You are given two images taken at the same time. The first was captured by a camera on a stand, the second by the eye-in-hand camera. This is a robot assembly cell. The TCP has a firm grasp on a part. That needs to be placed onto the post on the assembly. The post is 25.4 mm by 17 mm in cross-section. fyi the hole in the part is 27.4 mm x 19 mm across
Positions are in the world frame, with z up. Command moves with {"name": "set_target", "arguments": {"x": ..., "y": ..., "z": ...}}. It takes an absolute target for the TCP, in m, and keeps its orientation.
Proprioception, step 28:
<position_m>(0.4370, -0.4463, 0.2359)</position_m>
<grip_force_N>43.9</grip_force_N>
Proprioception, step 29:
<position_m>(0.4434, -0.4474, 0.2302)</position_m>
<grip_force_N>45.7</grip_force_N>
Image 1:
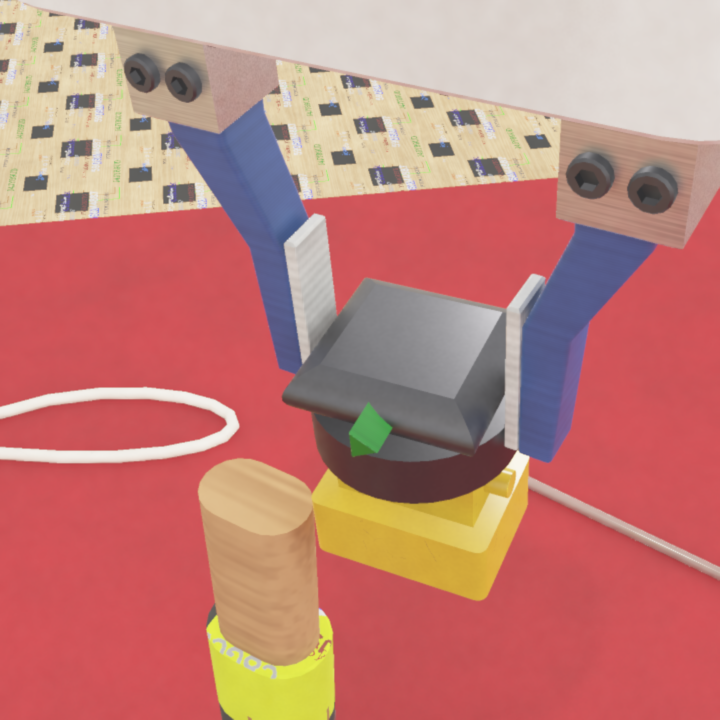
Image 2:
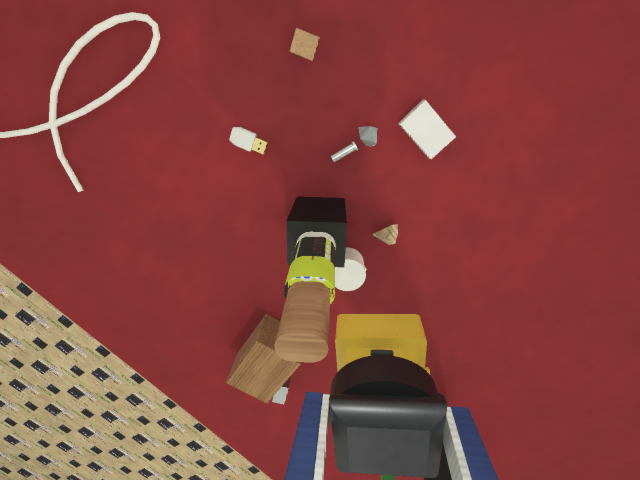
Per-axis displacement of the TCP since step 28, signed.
(0.0064, -0.0011, -0.0057)

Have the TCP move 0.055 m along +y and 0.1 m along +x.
{"name": "set_target", "arguments": {"x": 0.5434, "y": -0.3924, "z": 0.2302}}

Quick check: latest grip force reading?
45.7 N

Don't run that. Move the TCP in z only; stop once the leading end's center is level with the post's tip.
{"name": "set_target", "arguments": {"x": 0.4434, "y": -0.4474, "z": 0.2285}}
